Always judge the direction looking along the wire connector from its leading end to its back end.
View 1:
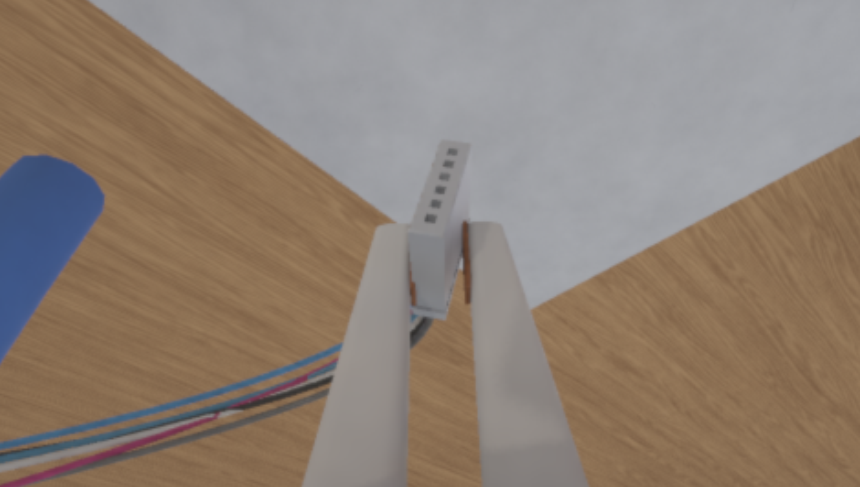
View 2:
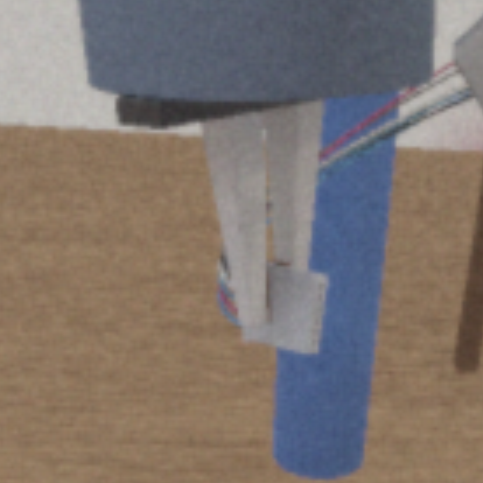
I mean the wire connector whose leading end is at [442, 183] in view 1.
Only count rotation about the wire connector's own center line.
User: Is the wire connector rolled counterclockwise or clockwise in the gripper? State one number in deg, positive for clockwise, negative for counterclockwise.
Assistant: 14.3

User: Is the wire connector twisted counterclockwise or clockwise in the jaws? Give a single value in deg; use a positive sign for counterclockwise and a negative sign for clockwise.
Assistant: -14.3

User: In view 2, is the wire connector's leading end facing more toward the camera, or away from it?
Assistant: toward
